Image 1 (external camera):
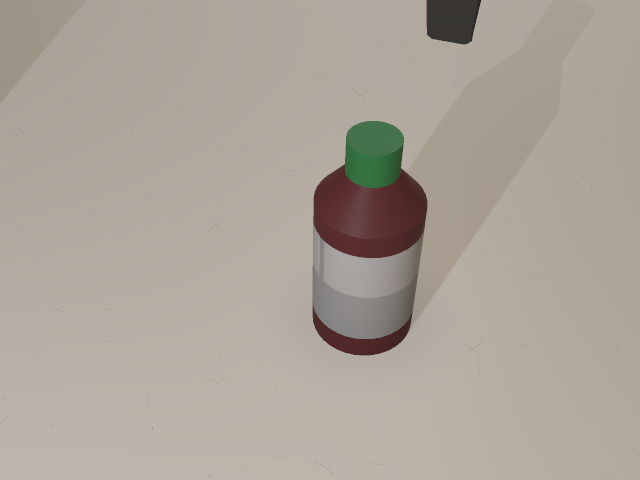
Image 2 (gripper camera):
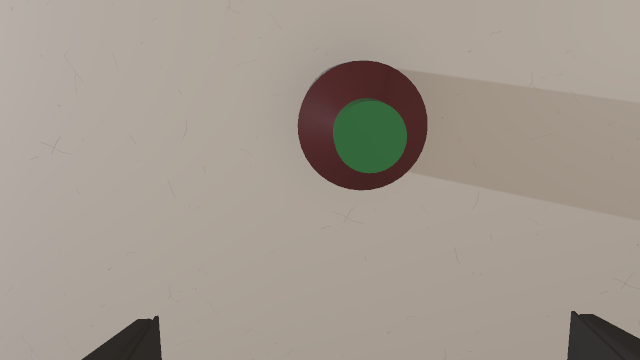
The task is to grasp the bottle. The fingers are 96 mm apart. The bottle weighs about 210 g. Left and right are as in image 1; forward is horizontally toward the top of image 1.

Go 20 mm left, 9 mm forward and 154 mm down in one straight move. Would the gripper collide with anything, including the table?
No.
